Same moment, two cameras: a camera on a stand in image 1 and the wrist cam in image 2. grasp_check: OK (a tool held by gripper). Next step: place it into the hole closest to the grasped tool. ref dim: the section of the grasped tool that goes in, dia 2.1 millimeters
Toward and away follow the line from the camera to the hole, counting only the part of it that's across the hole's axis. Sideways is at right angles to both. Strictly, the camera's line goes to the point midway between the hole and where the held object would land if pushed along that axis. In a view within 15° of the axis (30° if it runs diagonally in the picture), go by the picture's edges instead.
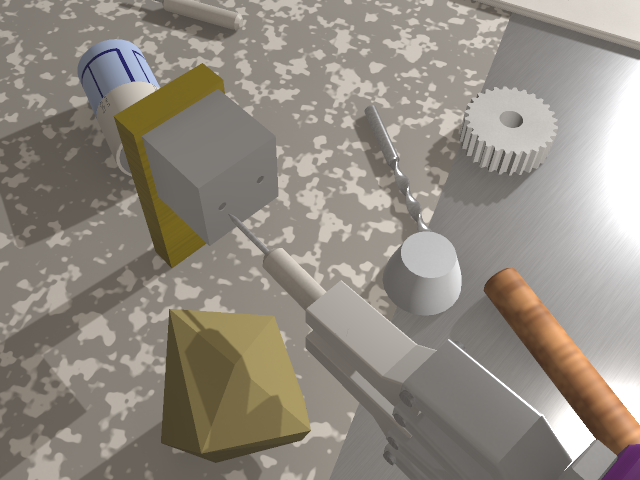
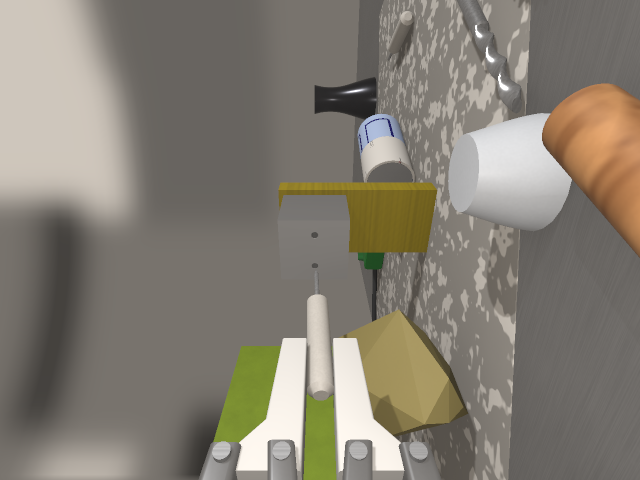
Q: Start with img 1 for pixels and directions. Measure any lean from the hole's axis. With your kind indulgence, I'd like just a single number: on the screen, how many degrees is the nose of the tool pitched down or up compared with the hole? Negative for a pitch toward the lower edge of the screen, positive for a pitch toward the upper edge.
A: +2°
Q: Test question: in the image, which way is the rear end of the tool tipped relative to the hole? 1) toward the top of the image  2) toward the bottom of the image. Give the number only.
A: 2
